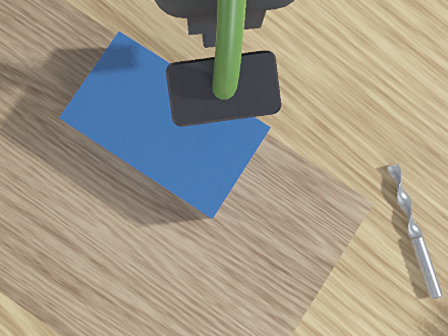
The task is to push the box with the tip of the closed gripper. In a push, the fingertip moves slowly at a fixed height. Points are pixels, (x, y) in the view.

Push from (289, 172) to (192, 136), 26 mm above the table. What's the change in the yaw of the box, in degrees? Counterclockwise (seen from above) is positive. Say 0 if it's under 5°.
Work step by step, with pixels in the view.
In the view, it goes mostly left.
The center of mass is at (166, 127).
The push's line passes through the center of mass.
Pushing left, through the center of mass, slides it with almost no turn.
Answer: 0
